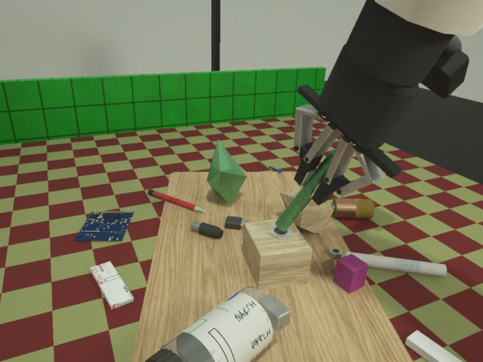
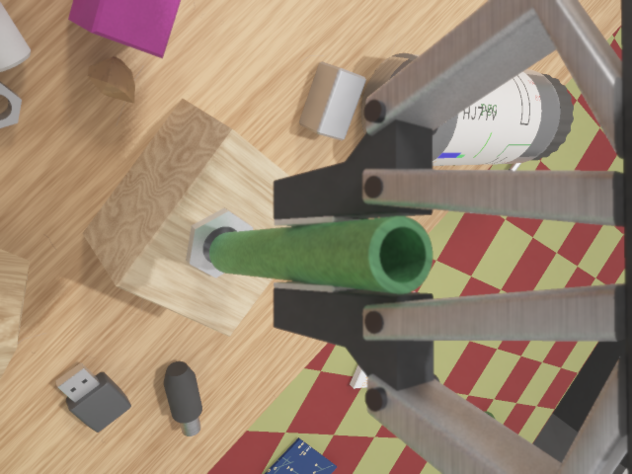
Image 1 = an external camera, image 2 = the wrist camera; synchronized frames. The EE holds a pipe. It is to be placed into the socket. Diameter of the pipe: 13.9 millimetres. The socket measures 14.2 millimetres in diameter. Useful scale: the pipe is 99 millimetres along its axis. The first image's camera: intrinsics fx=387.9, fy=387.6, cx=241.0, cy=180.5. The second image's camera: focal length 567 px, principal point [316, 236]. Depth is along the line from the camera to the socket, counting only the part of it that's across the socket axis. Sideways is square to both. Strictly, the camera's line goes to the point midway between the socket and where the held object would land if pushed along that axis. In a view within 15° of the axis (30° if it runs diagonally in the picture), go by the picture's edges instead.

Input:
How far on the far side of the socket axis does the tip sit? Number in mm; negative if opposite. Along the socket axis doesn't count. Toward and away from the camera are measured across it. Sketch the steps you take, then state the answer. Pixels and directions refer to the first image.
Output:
The first image: tip at [281, 225], socket at [280, 230]
The second image: tip at [229, 252], socket at [222, 245]
Let g be the gap along the axis, d the offset away from the first image's camera, and s the offset to the right in the first image
s ≈ 0.0 mm
In the first image it looks 5.0 mm out along the axis: 0.85 g + 0.52 d = 5.0
In the second image it looks 0.0 mm across the axis (down is positive): 0.98 d - 0.2 s = 0.0
Solving: g = 5.9 mm, d = 0.0 mm
Answer: 0.0

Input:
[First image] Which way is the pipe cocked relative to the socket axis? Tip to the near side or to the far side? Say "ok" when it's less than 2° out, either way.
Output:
far side
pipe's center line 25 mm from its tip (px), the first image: [294, 209]
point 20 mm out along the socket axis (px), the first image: [282, 214]
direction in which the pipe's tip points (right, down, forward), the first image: [-0.46, 0.71, 0.53]
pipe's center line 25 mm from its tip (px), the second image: [255, 253]
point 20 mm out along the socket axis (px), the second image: [249, 272]
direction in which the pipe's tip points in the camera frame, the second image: [-0.45, 0.02, 0.89]
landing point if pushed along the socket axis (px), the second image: [221, 245]
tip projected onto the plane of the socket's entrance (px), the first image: [280, 230]
